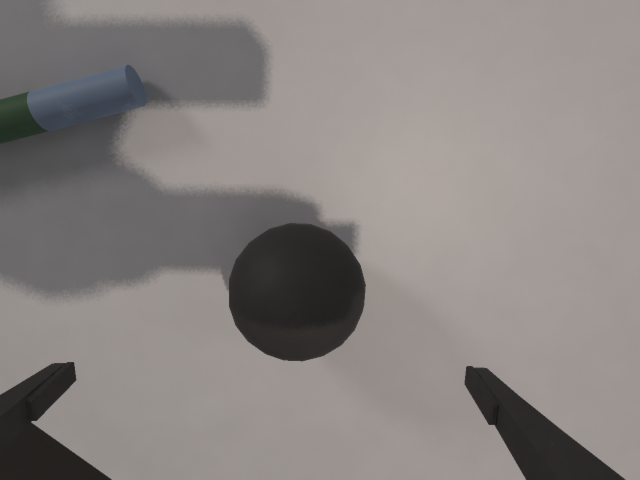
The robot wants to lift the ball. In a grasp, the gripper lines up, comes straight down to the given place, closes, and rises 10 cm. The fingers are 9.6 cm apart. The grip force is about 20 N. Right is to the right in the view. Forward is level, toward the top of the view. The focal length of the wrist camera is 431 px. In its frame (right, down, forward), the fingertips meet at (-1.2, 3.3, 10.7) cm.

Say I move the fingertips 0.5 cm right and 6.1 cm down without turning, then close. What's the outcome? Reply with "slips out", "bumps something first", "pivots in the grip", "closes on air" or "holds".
holds

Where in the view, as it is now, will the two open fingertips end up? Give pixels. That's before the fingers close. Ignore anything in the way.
(175, 285) and (424, 288)
